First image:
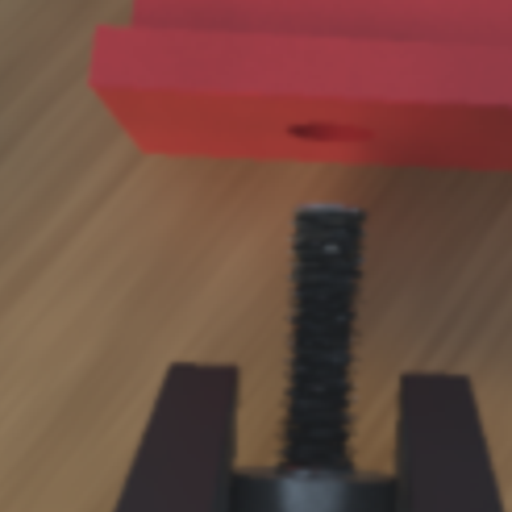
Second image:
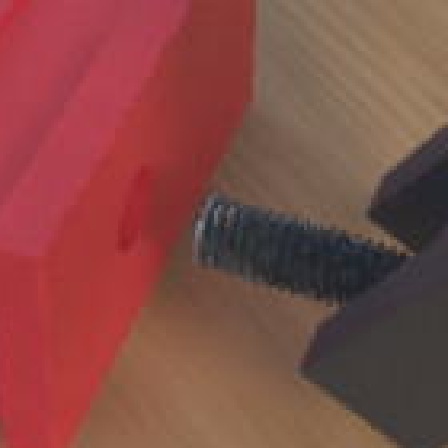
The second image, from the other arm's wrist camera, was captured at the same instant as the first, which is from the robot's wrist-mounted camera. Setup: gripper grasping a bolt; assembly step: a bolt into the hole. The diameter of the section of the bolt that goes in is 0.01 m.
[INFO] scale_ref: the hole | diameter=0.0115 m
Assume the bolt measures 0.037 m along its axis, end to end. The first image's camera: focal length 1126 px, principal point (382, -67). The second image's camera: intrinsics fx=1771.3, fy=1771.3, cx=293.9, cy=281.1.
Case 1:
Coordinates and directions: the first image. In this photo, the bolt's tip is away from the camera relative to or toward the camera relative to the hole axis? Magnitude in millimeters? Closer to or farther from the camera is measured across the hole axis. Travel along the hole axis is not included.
away, 0.3 mm
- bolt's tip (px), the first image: (329, 209)
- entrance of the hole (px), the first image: (331, 133)
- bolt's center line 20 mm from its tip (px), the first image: (319, 383)
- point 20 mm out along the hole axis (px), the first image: (322, 298)
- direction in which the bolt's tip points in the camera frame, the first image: [0.04, -0.93, 0.36]
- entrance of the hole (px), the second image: (135, 209)
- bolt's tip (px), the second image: (204, 228)
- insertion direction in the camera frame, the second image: [-0.95, -0.28, 0.17]
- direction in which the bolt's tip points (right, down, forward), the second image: [-0.94, -0.28, 0.17]
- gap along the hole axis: 9.4 mm
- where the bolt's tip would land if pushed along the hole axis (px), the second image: (136, 209)
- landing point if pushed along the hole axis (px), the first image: (334, 133)
